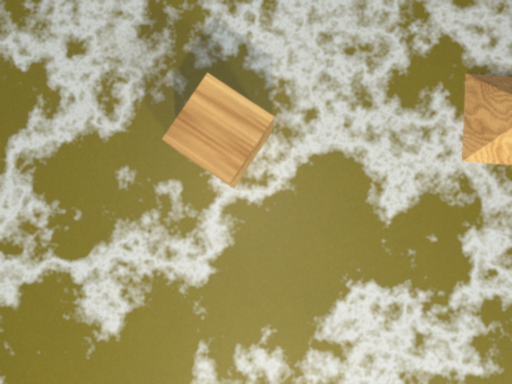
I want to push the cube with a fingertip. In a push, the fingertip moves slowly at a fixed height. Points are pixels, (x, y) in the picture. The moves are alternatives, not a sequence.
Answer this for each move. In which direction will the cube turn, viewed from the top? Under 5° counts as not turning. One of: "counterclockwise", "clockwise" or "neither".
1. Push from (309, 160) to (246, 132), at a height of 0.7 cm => counterclockwise
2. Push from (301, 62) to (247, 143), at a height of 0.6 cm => clockwise
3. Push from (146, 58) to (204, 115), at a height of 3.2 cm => neither
